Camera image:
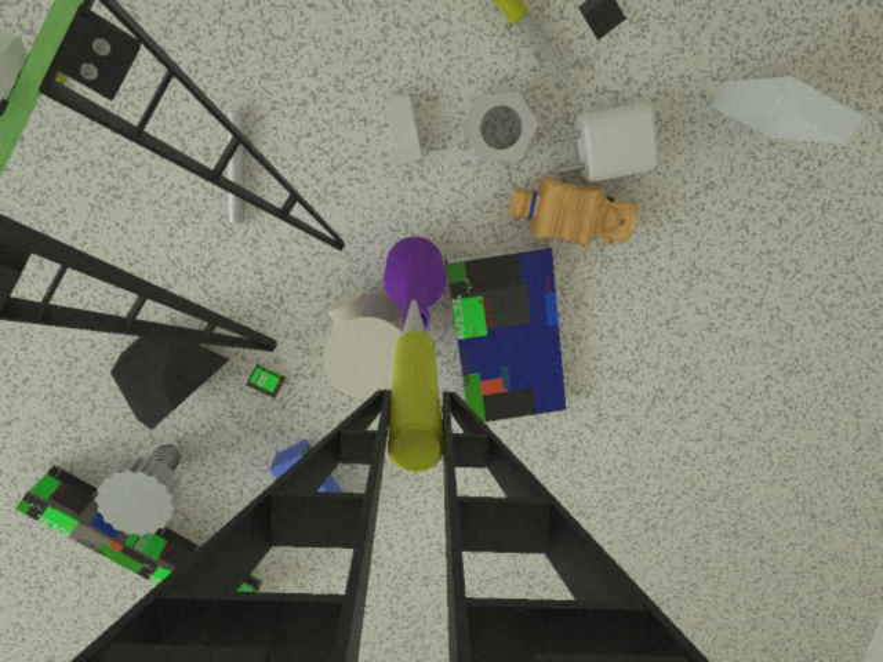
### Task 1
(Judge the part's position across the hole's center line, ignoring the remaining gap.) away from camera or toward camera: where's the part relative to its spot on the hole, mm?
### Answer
toward camera, 30.6 mm
